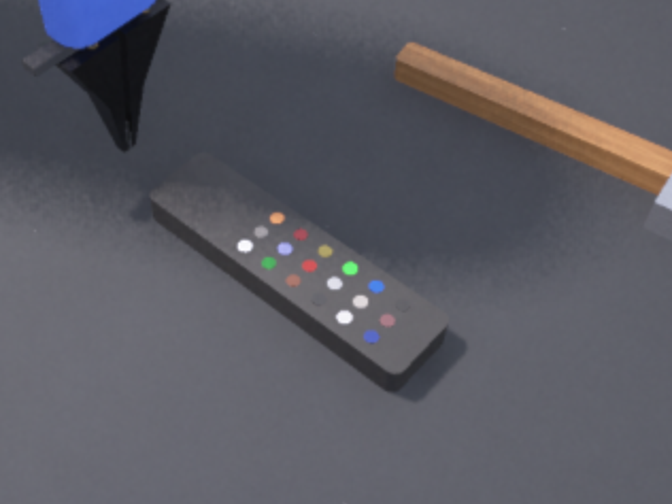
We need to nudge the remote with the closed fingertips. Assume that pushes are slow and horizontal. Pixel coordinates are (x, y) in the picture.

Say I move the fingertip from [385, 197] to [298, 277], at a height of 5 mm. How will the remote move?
It slides, and turns clockwise by about 10° (seen from above).
